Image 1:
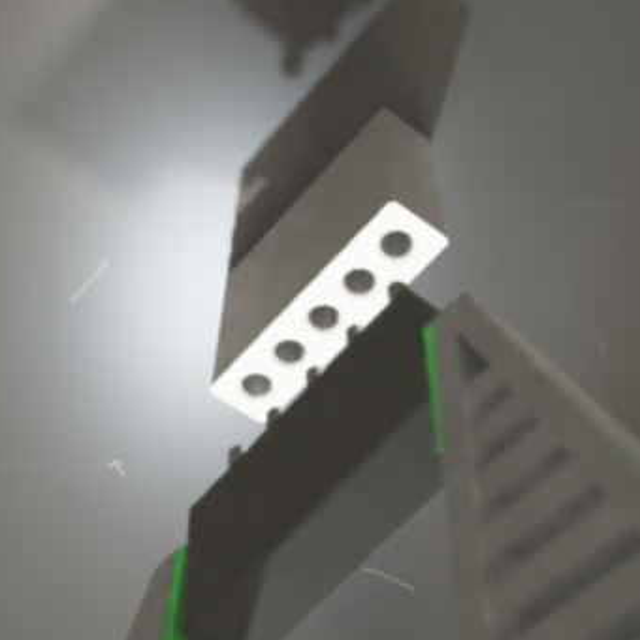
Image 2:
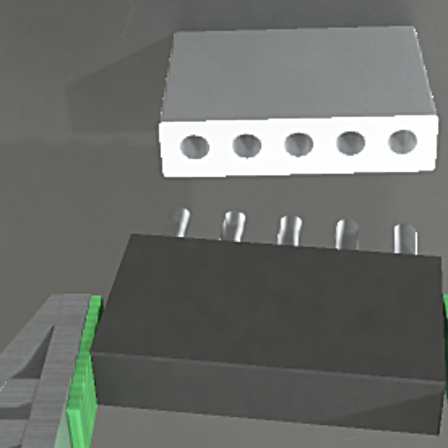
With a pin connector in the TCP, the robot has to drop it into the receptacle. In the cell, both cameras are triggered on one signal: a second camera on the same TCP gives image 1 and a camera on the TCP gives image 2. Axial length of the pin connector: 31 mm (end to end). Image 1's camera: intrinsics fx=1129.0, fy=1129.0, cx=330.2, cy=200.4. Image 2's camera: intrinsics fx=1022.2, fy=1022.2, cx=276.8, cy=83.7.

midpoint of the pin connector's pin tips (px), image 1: x=315, y=374
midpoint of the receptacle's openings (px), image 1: x=323, y=319
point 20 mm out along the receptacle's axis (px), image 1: x=323, y=414
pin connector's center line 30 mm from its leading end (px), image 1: x=332, y=535
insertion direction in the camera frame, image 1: [0.00, -0.51, 0.86]
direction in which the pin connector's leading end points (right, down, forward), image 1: [-0.07, -0.43, 0.90]
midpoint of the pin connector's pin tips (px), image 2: x=291, y=223
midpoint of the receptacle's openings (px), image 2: x=298, y=146
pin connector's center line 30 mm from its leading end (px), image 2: x=265, y=387
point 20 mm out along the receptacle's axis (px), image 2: x=302, y=230
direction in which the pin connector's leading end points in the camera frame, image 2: [0.11, -0.52, 0.84]
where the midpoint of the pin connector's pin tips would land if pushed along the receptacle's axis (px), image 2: x=289, y=160
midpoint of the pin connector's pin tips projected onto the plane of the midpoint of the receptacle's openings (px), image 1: x=316, y=304
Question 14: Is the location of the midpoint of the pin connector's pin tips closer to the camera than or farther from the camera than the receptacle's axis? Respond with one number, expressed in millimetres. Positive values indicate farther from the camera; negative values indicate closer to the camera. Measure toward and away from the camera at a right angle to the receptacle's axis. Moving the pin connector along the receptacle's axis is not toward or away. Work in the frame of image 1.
-2.7
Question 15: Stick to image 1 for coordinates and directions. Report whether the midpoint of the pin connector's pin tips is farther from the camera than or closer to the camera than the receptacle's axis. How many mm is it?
closer, 2.7 mm
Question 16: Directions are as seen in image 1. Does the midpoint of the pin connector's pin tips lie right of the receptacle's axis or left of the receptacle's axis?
left
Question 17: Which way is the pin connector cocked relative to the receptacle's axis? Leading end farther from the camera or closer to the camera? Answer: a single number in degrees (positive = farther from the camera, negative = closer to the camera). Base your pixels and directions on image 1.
5
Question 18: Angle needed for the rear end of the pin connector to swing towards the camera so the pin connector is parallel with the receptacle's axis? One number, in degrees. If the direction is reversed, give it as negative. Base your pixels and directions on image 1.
-5
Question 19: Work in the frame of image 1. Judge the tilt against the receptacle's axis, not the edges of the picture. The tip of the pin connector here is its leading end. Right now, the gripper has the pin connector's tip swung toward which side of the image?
Left
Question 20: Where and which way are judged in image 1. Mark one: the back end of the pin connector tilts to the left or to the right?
right
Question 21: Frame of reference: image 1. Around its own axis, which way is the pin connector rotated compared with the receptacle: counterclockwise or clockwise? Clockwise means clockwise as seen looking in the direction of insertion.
clockwise
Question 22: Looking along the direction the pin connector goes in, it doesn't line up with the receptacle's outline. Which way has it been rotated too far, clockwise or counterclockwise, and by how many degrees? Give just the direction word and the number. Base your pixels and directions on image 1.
clockwise 2
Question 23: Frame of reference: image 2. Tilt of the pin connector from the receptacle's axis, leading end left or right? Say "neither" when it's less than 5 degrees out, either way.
right
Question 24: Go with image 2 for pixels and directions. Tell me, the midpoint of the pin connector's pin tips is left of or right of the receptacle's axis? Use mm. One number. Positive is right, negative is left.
-1.5
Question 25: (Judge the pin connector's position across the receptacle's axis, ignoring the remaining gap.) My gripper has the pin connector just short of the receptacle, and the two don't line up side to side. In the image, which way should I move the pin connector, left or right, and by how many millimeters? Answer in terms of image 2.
Right, 1.5 mm
